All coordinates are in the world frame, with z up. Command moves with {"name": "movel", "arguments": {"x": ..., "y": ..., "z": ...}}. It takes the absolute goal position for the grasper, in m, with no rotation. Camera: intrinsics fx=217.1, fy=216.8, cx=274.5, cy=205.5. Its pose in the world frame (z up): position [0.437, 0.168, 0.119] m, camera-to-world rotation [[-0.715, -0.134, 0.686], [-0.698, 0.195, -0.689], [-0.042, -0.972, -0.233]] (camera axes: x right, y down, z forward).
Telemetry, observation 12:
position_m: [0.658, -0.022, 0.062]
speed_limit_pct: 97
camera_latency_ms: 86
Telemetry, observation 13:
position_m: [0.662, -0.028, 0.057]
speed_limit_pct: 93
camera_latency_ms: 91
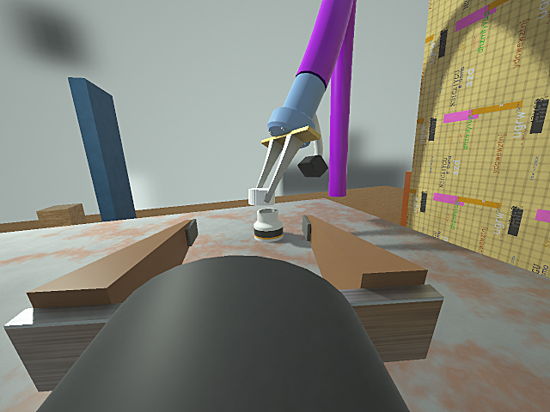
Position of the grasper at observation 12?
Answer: [0.658, -0.022, 0.062]
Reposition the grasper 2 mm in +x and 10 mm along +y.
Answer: {"name": "movel", "arguments": {"x": 0.664, "y": -0.018, "z": 0.057}}
